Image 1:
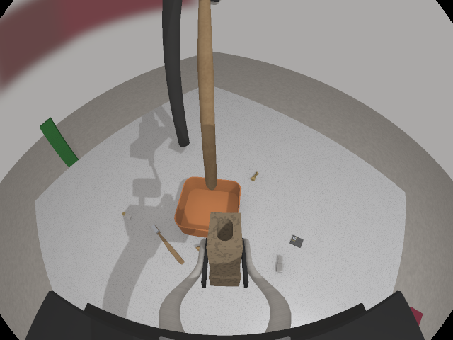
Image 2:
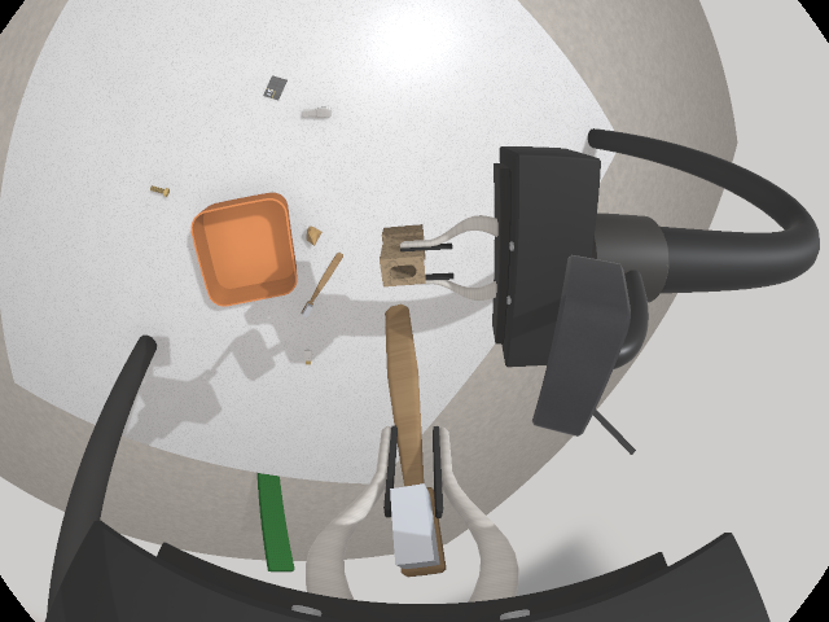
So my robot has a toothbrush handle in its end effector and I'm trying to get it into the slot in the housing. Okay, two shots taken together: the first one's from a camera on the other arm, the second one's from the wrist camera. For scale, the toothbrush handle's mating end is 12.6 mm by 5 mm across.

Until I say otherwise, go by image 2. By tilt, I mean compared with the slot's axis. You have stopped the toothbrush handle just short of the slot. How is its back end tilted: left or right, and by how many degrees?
Right, 5°
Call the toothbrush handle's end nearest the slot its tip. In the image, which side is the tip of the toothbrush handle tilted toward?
Left
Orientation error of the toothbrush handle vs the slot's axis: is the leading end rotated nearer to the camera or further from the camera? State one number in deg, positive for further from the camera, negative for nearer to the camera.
1
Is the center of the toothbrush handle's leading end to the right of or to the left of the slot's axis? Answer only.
left
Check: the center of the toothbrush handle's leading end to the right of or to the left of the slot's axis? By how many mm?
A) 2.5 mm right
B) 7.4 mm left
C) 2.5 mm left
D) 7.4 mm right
C
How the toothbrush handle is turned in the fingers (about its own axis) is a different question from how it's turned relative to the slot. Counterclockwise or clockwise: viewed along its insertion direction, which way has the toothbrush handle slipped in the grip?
It has slipped counterclockwise in the grip.
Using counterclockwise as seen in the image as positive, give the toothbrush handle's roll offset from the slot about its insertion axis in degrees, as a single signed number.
8
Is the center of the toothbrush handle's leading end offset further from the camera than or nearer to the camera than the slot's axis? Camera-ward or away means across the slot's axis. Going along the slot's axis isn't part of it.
further
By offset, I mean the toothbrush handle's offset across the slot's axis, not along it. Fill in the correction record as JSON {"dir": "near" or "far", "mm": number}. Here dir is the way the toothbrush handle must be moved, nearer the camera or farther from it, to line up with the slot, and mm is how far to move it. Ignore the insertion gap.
{"dir": "near", "mm": 6.7}
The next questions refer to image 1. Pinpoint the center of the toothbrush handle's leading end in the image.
(211, 184)
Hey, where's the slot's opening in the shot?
(225, 229)
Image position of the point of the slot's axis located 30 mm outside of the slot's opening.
(224, 185)
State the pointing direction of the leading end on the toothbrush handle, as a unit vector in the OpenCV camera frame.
[0.00, 0.82, 0.57]
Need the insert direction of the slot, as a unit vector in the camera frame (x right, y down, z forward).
[0.00, 0.87, 0.50]
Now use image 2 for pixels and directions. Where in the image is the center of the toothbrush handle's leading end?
(396, 307)
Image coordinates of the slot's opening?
(402, 271)
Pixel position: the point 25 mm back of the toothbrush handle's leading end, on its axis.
(399, 337)
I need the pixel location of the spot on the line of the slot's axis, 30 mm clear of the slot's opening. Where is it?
(401, 298)
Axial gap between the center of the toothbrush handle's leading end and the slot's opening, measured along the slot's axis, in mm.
28.0 mm
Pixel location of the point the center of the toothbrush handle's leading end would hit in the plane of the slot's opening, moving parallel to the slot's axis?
(398, 281)
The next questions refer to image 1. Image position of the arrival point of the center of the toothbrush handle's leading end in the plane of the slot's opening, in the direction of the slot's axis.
(214, 224)
